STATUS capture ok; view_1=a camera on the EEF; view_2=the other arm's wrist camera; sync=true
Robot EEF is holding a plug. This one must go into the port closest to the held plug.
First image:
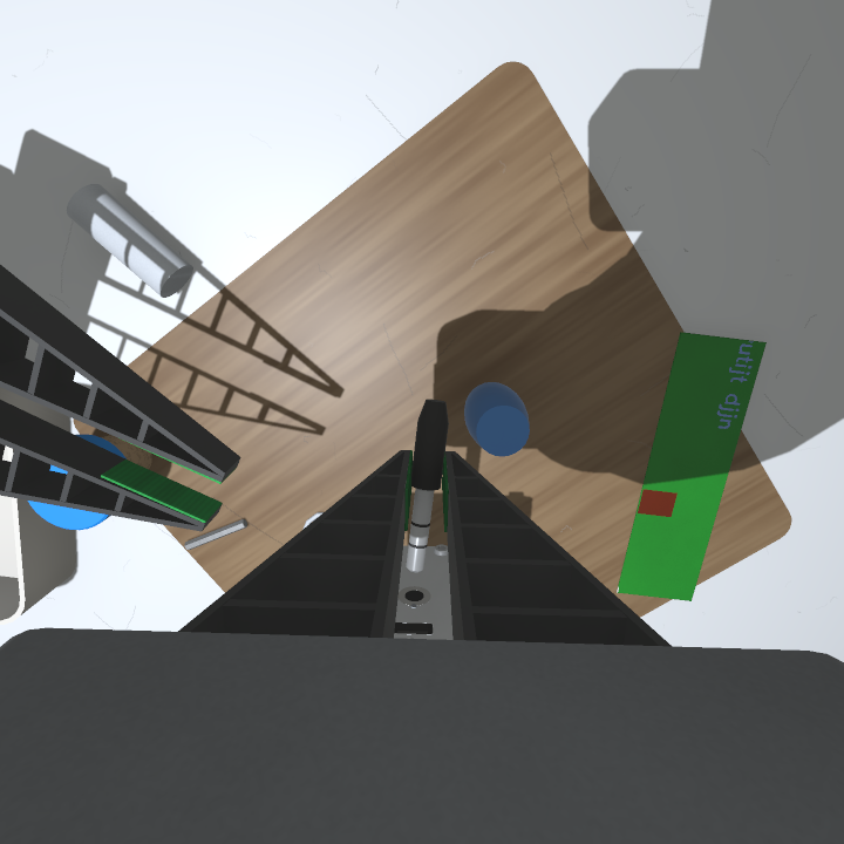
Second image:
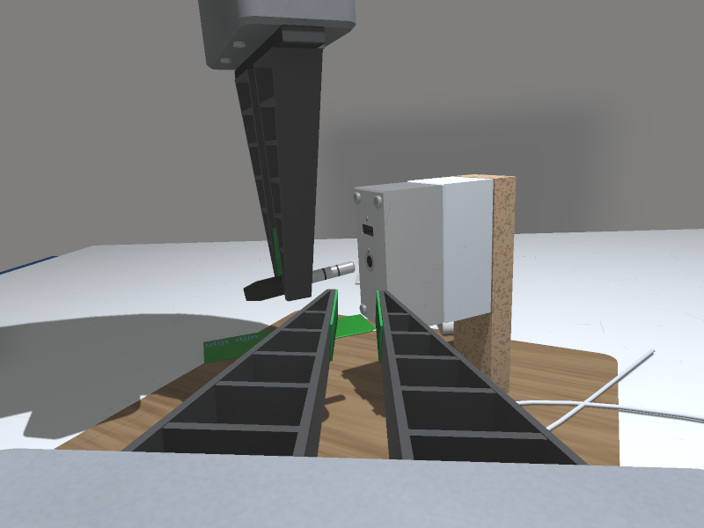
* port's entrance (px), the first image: (414, 595)
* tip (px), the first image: (414, 569)
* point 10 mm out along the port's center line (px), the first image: (414, 570)
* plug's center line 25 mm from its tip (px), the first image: (423, 500)
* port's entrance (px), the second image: (369, 261)
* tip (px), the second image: (353, 266)
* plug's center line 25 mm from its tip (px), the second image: (309, 277)
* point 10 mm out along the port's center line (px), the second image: (352, 264)
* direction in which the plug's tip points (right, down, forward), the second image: [0.93, -0.24, 0.26]
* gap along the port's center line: 9.6 mm
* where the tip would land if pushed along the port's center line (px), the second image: (369, 263)
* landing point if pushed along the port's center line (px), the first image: (414, 593)

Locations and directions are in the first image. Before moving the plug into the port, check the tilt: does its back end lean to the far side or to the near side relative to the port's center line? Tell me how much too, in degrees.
6° to the far side

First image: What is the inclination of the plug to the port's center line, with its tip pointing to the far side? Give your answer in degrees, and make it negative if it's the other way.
-6
